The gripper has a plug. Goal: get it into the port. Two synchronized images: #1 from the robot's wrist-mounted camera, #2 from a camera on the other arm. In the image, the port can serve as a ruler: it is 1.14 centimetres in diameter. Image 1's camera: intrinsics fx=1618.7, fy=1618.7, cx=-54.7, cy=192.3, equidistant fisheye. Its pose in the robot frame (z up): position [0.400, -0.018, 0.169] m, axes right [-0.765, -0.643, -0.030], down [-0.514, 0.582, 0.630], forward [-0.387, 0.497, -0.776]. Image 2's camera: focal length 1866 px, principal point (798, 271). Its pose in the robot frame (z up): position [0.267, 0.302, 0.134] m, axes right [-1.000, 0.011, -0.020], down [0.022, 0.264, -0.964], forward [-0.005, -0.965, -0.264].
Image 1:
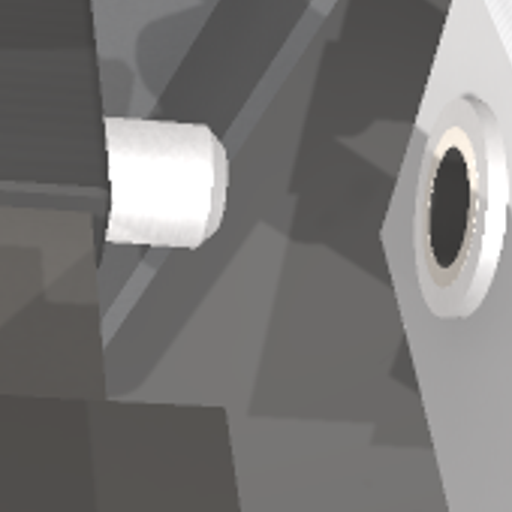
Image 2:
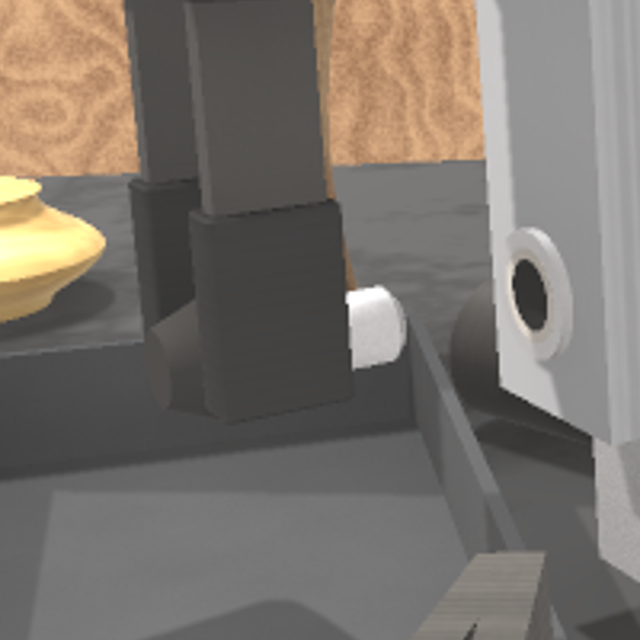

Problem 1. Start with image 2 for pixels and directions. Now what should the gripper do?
It's lined up and straight, so push it straight in.
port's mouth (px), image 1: (449, 207)
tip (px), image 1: (218, 188)
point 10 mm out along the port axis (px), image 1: (347, 198)
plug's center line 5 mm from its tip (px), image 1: (163, 183)
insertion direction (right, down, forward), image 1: [1.00, 0.08, 0.03]
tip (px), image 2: (395, 321)
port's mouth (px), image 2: (530, 295)
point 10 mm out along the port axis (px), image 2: (471, 307)
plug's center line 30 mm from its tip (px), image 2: (193, 362)
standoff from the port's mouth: 22.3 mm
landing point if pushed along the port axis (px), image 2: (529, 294)
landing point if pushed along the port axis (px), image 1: (449, 207)
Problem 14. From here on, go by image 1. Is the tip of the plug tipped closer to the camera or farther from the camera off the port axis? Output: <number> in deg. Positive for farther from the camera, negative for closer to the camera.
0
